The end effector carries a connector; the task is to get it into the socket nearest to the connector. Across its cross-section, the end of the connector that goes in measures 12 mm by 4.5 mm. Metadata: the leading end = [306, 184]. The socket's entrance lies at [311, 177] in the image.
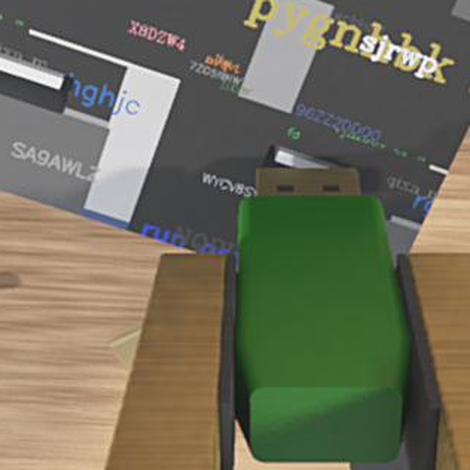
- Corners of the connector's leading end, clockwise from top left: [256, 167], [356, 167], [355, 200], [256, 200]
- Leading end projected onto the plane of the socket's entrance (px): [305, 177]
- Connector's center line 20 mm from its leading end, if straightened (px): [312, 268]
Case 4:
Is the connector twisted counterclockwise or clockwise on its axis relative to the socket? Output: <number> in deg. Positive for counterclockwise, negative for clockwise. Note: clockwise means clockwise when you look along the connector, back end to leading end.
+20
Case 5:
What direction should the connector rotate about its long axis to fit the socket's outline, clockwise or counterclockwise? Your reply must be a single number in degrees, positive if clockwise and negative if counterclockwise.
+20
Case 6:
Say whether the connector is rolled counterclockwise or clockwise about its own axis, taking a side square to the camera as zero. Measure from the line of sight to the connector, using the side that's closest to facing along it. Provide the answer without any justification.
Clockwise
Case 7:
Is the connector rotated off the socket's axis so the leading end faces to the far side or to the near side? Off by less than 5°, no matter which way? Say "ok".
ok
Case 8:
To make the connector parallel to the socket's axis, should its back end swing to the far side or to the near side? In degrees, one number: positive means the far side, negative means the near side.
0
